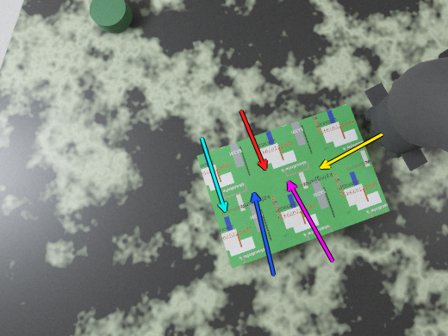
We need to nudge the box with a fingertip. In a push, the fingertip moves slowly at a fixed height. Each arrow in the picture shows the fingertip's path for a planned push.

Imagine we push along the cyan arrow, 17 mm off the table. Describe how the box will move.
It slides, and turns counterclockwise by about 30° (seen from above).
